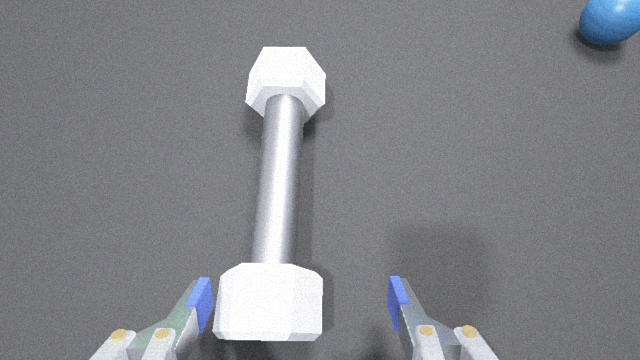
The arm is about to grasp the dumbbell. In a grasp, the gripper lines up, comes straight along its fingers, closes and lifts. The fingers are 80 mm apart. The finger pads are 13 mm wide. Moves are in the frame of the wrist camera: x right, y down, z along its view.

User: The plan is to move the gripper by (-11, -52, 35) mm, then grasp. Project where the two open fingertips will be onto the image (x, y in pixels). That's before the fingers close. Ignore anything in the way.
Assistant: (213, 178) and (355, 177)

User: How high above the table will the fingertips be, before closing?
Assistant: 20 mm

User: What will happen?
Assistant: It's held firmly, and lifts cleanly.

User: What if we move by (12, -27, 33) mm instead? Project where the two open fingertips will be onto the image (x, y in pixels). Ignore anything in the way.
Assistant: (252, 223) and (396, 222)

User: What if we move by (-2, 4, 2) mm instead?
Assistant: (209, 299) and (383, 297)

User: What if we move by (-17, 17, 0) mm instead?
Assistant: (175, 329) and (351, 327)

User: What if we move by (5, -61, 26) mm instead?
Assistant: (237, 160) and (386, 160)

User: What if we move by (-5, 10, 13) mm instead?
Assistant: (209, 303) and (371, 301)

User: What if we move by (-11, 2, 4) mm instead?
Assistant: (190, 293) and (361, 291)

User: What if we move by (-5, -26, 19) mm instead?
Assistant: (213, 228) and (369, 227)
